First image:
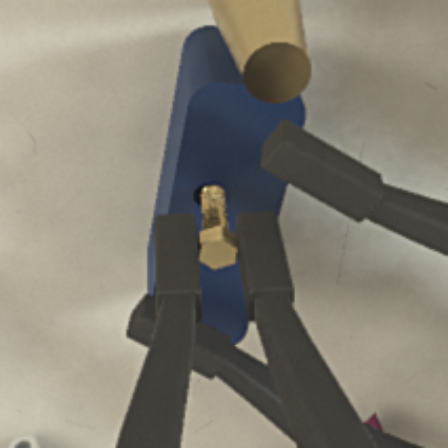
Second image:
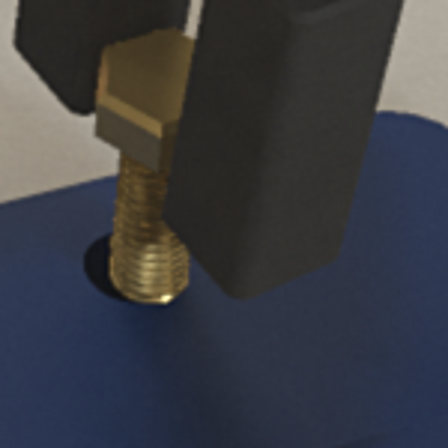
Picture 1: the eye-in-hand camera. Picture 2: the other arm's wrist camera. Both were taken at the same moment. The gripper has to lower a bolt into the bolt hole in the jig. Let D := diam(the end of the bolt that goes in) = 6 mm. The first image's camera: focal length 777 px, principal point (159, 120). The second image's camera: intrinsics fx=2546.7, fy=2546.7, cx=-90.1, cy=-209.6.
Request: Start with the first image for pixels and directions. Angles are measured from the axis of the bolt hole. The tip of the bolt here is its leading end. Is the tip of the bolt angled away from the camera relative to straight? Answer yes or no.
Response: no

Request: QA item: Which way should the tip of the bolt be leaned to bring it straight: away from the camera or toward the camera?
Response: The tip should be leaned 4.1° away from the camera.

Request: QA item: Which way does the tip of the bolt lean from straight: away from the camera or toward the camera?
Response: The tip leans 4.1° toward the camera.

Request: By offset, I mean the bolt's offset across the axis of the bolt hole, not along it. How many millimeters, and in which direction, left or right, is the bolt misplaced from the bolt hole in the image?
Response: 2 mm, right
